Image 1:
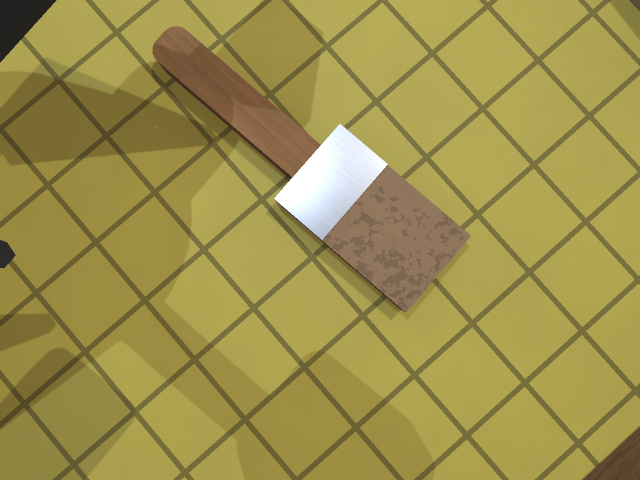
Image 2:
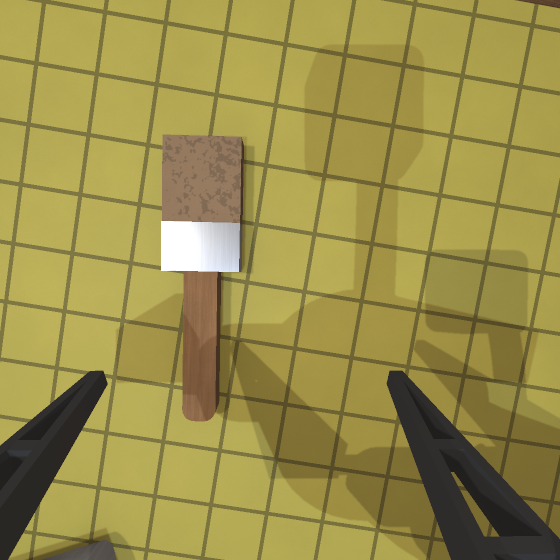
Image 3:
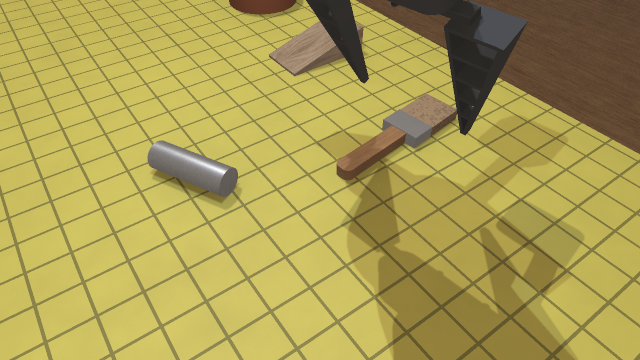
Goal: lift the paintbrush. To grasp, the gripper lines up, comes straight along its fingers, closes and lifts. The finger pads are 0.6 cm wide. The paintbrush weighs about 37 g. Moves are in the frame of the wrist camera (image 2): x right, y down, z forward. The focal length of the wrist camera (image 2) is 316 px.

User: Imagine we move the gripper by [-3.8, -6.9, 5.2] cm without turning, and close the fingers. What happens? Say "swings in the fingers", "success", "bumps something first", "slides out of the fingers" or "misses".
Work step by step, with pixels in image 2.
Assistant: Open fingertips: [86, 209] and [277, 210]
Their height above the table: 1.9 cm
Way in: clear.
Between the pads: nothing. They close 0.6 cm short of it.
Answer: misses

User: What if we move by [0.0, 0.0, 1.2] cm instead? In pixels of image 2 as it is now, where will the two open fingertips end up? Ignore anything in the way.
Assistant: [123, 367] and [377, 367]

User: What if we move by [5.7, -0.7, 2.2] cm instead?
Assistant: [272, 344] and [506, 345]

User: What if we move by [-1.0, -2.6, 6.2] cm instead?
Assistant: [150, 294] and [330, 294]

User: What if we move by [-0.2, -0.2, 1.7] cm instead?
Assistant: [124, 359] and [368, 359]
